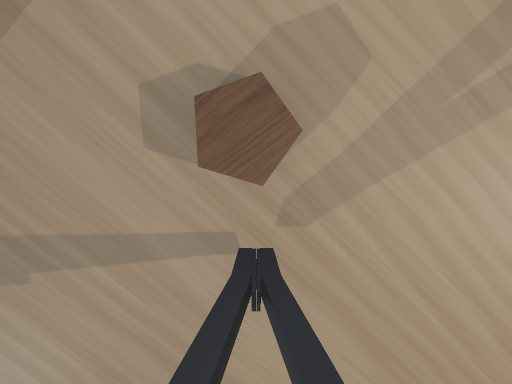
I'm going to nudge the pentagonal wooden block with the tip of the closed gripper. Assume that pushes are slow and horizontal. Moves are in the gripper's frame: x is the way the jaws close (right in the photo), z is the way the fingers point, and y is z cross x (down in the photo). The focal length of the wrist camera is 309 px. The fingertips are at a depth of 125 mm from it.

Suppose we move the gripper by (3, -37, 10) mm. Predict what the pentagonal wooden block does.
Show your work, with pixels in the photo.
The push goes from (256, 257) to (265, 163).
In the photo, it goes mostly up.
The center of mass is at (244, 131).
The push's line passes right of the center of mass.
Pushing up, right of the center of mass, turns it counterclockwise.
Answer: It slides, and turns counterclockwise by about 15° (seen from above).
